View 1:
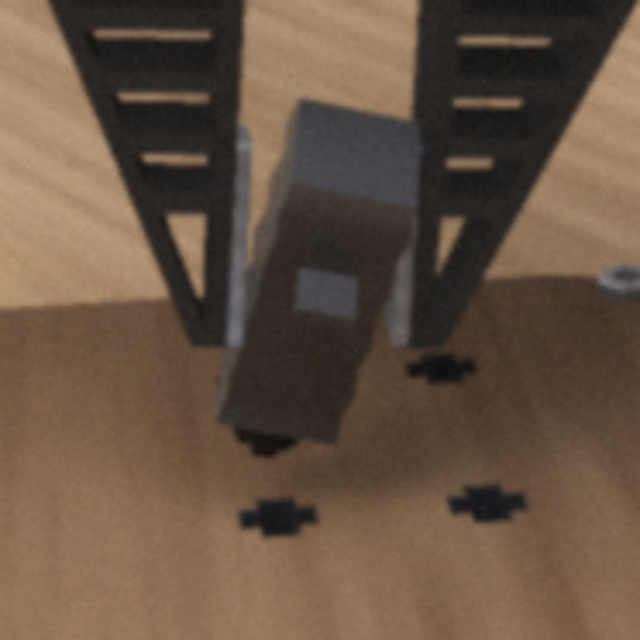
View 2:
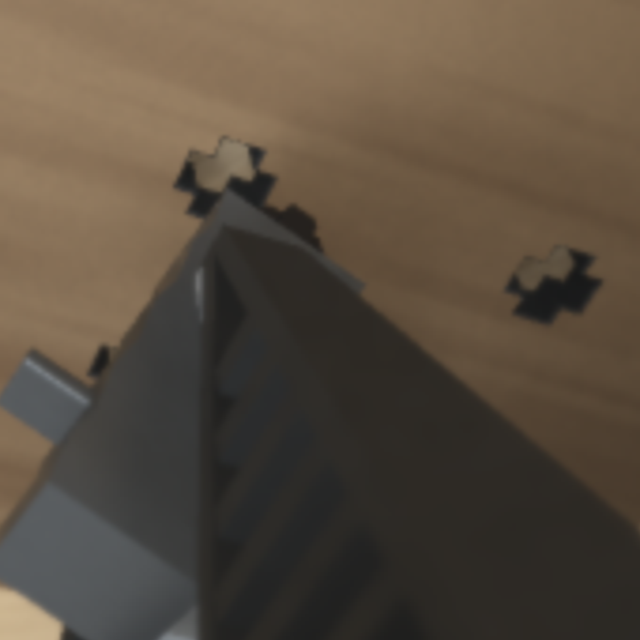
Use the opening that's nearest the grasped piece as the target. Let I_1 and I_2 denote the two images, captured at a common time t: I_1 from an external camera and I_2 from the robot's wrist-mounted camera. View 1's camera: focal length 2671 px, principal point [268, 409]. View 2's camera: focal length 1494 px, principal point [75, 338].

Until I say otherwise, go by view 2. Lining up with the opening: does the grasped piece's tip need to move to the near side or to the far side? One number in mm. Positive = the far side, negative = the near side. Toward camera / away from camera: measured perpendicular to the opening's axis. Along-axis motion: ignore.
-1
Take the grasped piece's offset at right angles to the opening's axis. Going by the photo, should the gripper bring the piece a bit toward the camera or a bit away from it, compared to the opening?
A bit toward the camera, 1 mm.
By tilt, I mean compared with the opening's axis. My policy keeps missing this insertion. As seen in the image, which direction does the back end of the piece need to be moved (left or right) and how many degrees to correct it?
Right, 25 degrees
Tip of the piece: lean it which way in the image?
Left
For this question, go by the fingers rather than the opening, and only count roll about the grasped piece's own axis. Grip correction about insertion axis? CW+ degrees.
-7°
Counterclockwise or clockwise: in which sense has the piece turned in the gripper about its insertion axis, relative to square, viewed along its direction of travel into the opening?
Clockwise
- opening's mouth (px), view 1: [278, 517]
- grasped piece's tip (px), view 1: [262, 440]
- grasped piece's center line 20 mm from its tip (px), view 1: [318, 271]
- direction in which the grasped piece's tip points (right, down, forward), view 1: [-0.22, 0.66, 0.72]
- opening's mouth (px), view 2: [225, 182]
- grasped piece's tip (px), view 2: [289, 229]
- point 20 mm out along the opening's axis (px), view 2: [257, 358]
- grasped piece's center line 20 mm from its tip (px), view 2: [180, 421]
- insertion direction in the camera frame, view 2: [-0.01, -0.59, 0.81]
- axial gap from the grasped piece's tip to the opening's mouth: 5 mm
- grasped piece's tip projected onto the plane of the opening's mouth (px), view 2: [279, 188]
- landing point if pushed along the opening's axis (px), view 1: [264, 496]
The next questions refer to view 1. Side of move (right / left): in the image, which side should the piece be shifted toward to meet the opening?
Right
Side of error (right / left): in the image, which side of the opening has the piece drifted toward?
Left
